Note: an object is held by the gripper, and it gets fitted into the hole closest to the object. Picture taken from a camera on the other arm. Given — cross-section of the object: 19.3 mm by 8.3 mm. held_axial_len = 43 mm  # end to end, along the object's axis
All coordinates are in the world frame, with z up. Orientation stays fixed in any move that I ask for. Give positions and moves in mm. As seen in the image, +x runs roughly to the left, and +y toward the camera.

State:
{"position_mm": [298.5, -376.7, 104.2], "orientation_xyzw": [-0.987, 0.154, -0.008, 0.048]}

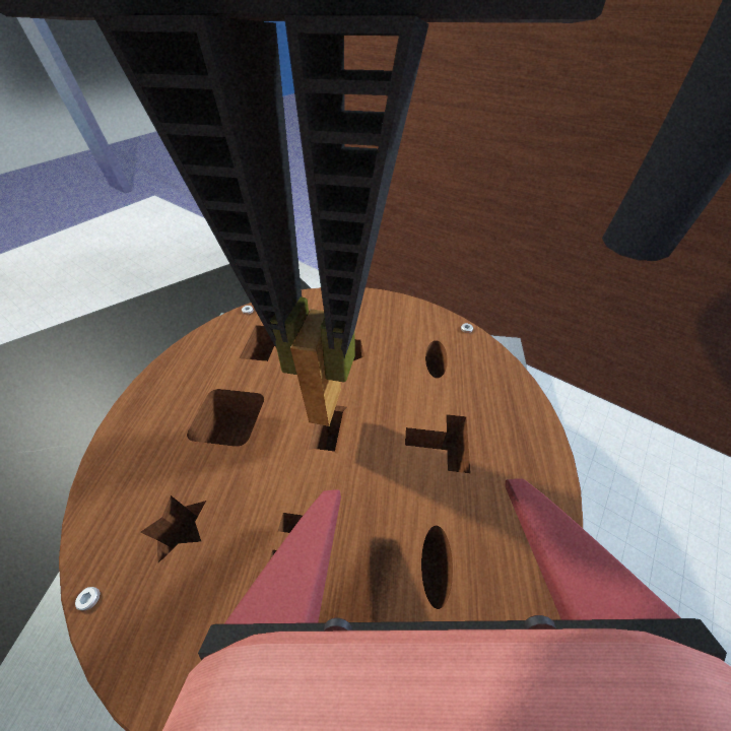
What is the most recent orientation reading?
[-0.987, 0.154, -0.008, 0.048]
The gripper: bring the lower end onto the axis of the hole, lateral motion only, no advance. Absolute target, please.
[298.8, -375.4, 104.2]
